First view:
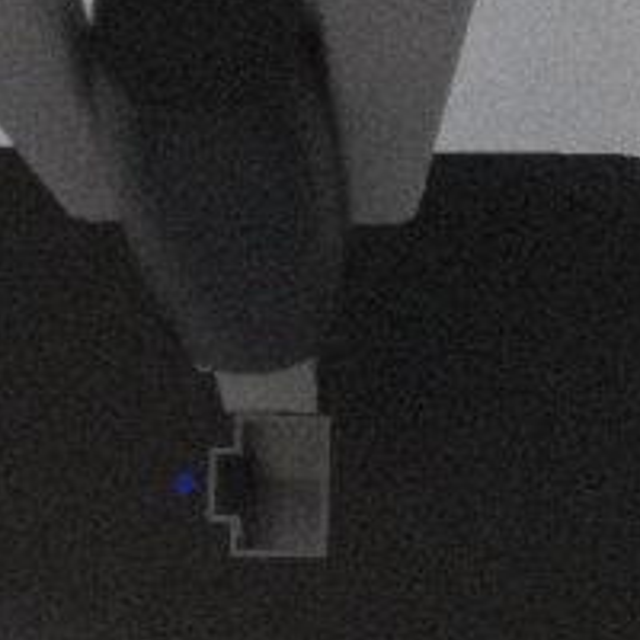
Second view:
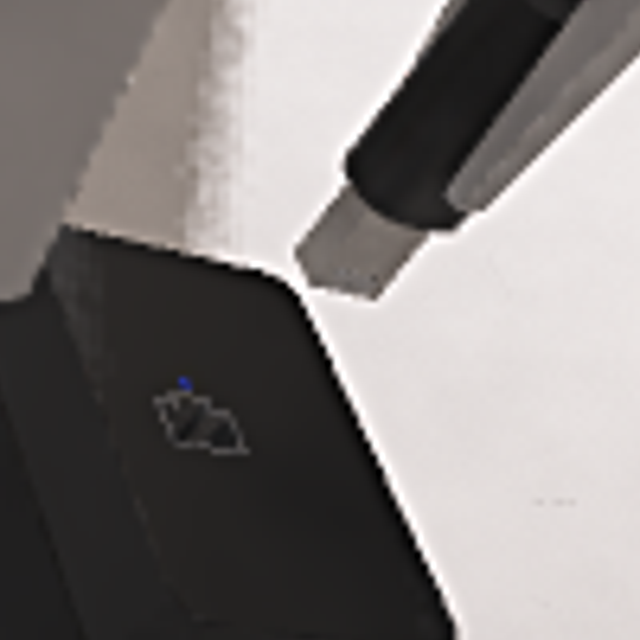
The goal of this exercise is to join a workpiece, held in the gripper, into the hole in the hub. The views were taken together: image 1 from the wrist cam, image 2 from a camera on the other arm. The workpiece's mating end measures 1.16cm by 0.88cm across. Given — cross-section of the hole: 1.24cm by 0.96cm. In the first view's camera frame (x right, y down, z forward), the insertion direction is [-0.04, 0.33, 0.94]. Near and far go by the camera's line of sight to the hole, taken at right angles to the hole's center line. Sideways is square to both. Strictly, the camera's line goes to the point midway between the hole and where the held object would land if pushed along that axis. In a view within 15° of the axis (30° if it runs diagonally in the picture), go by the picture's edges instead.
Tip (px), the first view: (273, 341)
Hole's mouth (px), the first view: (280, 485)
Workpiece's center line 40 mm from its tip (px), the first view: (213, 62)
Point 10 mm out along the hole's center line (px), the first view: (271, 445)
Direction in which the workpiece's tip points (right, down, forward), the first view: [-0.04, 0.33, 0.94]
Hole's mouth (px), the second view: (201, 427)
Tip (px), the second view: (333, 277)
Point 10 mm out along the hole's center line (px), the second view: (238, 381)
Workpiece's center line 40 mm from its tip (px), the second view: (518, 47)
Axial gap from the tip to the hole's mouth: 33 mm
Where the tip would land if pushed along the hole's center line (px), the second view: (204, 438)
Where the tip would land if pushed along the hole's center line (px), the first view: (304, 489)
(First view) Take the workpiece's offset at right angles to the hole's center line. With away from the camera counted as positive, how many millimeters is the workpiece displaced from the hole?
-1 mm
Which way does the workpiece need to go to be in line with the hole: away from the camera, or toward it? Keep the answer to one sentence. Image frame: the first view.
It needs to go away from the camera.
